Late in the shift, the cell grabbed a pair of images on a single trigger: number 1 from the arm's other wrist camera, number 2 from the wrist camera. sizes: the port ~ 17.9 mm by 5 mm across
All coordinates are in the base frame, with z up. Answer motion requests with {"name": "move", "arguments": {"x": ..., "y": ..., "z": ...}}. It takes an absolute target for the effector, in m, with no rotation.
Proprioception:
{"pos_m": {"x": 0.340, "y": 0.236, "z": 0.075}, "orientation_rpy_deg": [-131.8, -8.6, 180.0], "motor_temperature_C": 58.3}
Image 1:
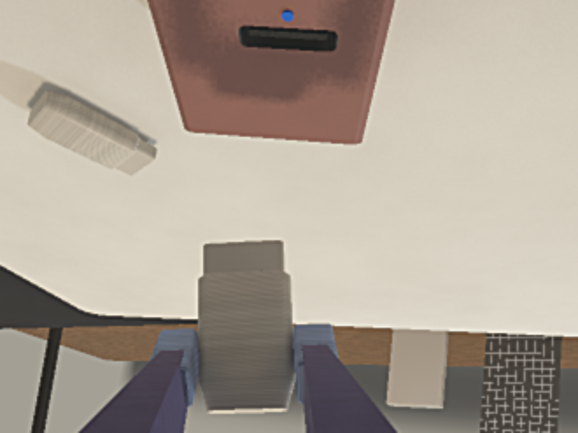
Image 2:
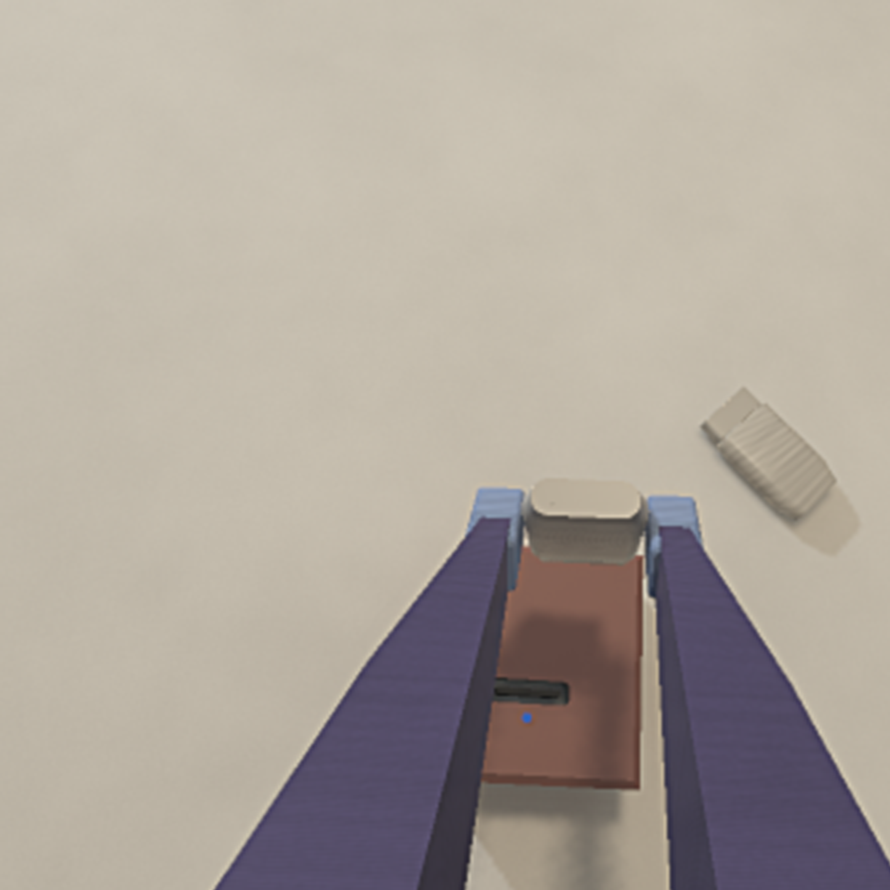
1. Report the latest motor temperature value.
58.3 C
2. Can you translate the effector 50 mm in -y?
{"name": "move", "arguments": {"x": 0.340, "y": 0.186, "z": 0.075}}
